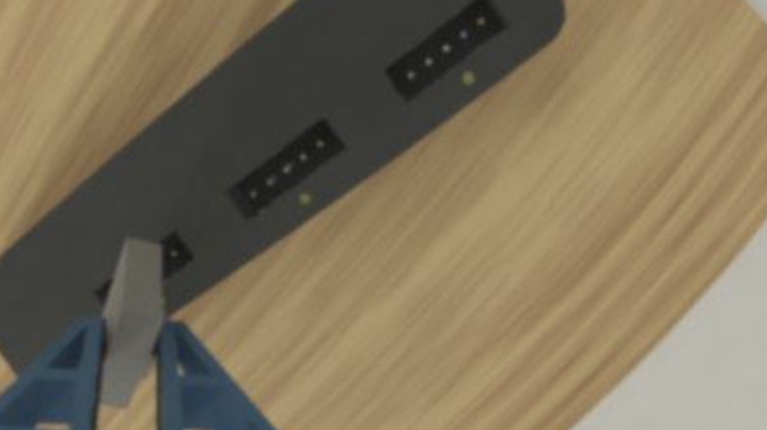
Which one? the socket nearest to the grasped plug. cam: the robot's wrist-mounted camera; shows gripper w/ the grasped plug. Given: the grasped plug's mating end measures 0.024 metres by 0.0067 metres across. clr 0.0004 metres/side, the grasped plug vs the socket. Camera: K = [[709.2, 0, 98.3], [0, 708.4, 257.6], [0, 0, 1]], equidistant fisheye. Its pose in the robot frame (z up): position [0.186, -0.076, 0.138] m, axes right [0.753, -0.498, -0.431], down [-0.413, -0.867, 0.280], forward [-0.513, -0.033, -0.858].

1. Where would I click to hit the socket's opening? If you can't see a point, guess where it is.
[142, 276]

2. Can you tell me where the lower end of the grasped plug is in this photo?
[128, 286]

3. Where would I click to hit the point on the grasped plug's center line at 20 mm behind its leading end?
[125, 361]

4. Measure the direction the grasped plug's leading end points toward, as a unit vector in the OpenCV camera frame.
[0.06, -0.64, 0.77]

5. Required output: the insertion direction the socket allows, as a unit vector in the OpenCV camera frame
[0.43, -0.28, 0.86]

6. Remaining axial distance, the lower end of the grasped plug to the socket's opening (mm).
11.2 mm

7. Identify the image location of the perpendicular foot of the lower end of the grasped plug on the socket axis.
[121, 293]

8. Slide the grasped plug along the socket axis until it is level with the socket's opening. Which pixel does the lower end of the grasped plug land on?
[149, 269]

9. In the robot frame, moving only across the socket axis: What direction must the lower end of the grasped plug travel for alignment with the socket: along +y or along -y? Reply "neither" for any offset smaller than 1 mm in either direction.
neither

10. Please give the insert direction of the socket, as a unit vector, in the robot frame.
[0.00, 0.00, -1.00]

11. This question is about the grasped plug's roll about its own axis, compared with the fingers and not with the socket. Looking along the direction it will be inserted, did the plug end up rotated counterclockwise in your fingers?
No

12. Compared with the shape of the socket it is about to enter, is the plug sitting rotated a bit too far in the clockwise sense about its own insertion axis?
No

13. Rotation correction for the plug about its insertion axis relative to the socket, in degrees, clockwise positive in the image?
+30.5

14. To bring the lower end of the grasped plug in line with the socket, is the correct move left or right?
left

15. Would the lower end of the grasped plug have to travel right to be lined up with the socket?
no

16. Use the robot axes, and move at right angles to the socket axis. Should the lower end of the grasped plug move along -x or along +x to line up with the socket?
-x

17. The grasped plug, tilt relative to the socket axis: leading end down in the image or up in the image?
up

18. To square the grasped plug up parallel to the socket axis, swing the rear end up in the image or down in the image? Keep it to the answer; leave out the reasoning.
up

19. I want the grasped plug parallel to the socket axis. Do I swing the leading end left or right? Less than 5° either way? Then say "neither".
right

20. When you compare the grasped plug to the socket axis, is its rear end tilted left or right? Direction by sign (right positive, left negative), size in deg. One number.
19.9

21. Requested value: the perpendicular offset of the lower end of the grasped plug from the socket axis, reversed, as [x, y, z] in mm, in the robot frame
[-2.3, -0.6, 0.0]

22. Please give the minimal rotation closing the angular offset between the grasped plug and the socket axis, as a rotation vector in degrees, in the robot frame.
[-30, -5, 0]

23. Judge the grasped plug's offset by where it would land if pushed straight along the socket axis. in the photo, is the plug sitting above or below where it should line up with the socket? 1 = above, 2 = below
1

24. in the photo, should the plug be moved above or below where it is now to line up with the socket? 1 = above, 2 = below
2
